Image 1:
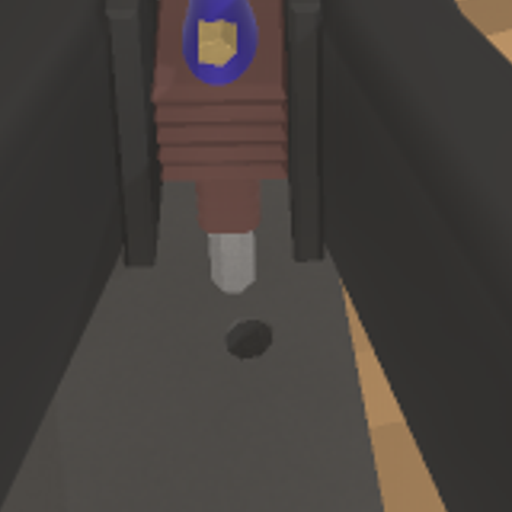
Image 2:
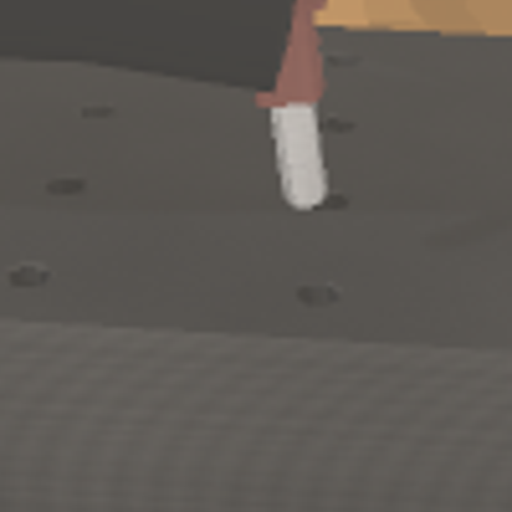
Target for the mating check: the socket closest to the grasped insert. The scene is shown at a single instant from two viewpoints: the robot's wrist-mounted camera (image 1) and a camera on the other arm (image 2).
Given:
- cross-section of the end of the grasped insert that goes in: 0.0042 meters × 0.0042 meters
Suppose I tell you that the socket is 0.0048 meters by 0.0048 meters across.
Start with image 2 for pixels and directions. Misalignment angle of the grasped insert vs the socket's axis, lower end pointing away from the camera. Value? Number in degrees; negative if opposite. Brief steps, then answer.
Lower end at (306, 197)
10 mm back along its center line: (293, 111)
If it were straight, that would be at (310, 106)
The difference has a component of 3.7 px closer to the camera
At about 3.65 px/mm, that's 3.7 / 3.65 = 1.0 mm
Its rear end leans asin(1.0 / 10) = 6° that way, so its lower end points farther from the camera
Final answer: +6

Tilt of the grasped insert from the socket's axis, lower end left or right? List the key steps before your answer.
Lower end at (306, 197)
10 mm back along its center line: (293, 111)
If it were straight, that would be at (310, 106)
The difference has a component of 17.2 px left
At about 9.87 px/mm, that's 17.2 / 9.87 = 1.7 mm
Its rear end leans asin(1.7 / 10) = 10° that way, so its lower end points right
Final answer: right

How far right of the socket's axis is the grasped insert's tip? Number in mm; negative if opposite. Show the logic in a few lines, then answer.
Lower end at (306, 197), socket at (317, 292)
Gap along the axis ≈ 11.0 mm
Pushed straight in, it lands at (302, 291)
Its miss has a component of 15.1 px left
Scale that way ≈ 9.31 px/mm
Offset = 15.1 / 9.31 = 1.6 mm
Final answer: -1.6
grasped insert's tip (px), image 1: (233, 276)
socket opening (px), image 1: (248, 337)
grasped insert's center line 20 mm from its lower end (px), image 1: (226, 149)
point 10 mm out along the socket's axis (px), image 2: (321, 207)
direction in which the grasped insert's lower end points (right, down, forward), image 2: [0.15, 0.78, 0.60]
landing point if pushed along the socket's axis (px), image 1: (250, 350)
